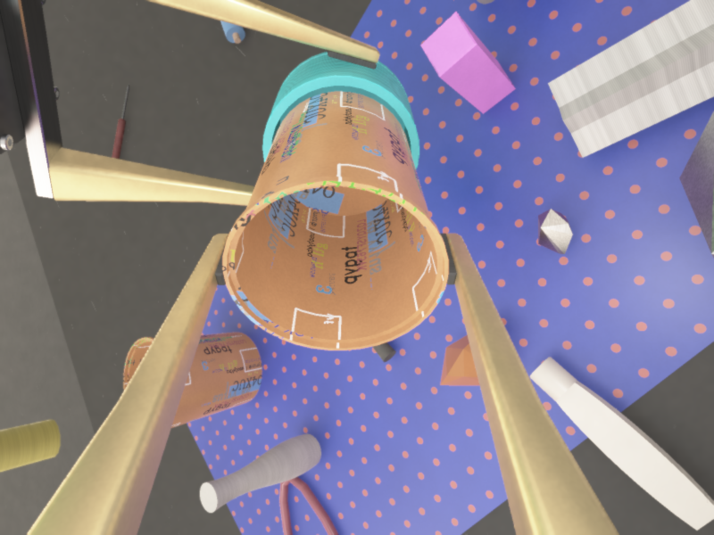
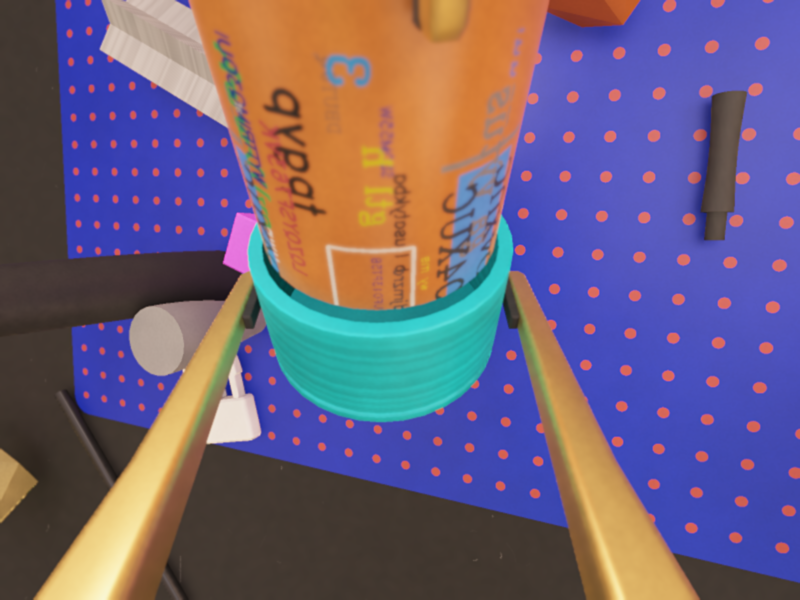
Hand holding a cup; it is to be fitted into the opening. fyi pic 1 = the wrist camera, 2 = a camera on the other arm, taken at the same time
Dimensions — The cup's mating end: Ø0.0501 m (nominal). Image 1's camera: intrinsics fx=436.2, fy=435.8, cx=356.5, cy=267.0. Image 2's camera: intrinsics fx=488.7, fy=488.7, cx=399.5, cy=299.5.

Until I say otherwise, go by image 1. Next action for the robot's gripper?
It's lined up and straight, so guide it straight in.
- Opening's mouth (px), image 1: (341, 157)
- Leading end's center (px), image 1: (341, 160)
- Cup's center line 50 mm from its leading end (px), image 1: (337, 242)
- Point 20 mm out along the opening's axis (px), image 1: (340, 184)
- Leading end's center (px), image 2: (380, 225)
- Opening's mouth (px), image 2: (380, 234)
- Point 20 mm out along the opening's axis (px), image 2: (377, 153)
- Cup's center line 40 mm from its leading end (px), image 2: (373, 25)
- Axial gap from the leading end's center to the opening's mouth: 2.5 mm
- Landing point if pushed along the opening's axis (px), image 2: (380, 234)
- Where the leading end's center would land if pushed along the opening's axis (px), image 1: (341, 157)
